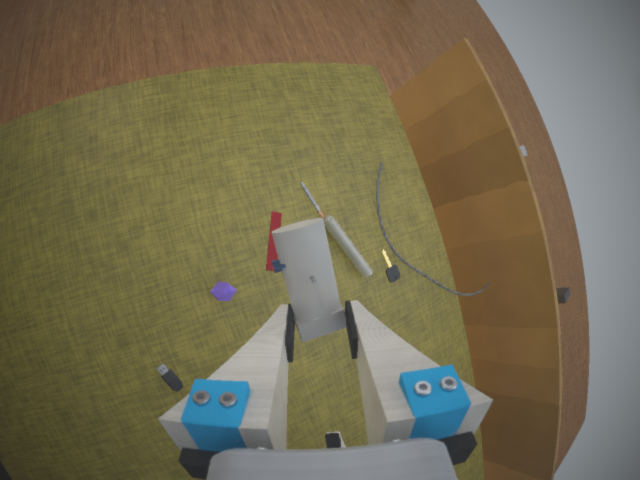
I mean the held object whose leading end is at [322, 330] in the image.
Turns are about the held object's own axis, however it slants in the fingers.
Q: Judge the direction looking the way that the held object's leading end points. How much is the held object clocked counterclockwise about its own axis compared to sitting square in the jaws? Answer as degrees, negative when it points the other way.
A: 15

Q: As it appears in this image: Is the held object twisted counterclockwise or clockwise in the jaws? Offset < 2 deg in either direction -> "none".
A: counterclockwise

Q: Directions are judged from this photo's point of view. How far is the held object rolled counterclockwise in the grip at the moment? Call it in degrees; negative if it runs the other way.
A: 15
